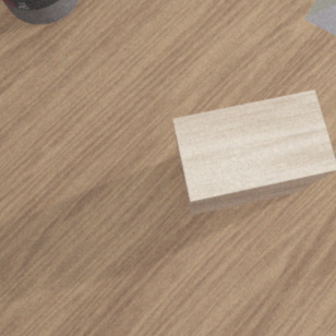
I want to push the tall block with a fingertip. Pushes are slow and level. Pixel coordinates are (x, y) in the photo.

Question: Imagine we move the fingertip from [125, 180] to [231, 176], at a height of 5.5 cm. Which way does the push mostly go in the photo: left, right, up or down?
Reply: right

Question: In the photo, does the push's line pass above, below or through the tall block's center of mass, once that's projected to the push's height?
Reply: Below it

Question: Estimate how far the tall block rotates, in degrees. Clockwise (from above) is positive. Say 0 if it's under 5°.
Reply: -23
